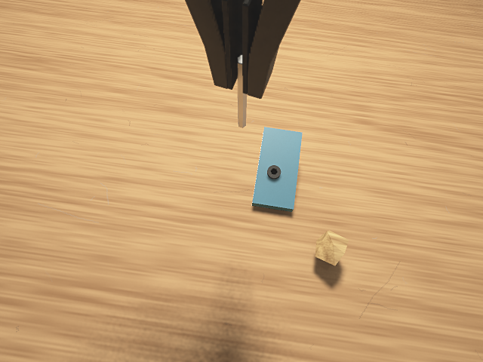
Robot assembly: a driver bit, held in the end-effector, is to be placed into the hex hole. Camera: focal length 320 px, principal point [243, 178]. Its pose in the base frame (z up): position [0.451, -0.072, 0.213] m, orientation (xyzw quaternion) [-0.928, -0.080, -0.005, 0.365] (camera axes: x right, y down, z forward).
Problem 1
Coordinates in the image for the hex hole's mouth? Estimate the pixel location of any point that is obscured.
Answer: [274, 171]

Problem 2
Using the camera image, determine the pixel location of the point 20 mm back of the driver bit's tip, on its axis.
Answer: [242, 106]

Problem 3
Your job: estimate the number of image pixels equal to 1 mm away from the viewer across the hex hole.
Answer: 1.2

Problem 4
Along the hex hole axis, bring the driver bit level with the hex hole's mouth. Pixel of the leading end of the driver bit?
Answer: [242, 177]

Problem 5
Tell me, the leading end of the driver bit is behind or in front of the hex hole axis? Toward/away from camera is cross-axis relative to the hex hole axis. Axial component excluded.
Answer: In front

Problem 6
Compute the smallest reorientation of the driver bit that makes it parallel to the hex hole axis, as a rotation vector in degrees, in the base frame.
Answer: [-3, -1, 0]

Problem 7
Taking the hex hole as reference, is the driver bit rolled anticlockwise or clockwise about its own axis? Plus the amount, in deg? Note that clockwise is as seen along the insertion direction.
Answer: Unclear from this view: somewhere between 17° clockwise and 27° anticlockwise. A closer look or another angle would help.

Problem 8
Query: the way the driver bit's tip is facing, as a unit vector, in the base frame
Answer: [-0.01, 0.45, -0.89]

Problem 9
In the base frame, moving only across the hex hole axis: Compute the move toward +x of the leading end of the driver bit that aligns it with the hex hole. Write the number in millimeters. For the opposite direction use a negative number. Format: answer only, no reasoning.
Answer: 24.3

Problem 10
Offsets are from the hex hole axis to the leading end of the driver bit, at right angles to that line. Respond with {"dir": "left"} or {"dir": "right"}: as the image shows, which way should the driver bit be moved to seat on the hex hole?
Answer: {"dir": "right"}

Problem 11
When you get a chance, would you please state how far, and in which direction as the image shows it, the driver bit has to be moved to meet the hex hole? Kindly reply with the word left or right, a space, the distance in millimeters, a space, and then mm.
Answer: right 24.5 mm

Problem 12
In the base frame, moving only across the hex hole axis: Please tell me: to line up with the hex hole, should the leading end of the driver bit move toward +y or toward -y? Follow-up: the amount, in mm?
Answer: 8.1 mm +y
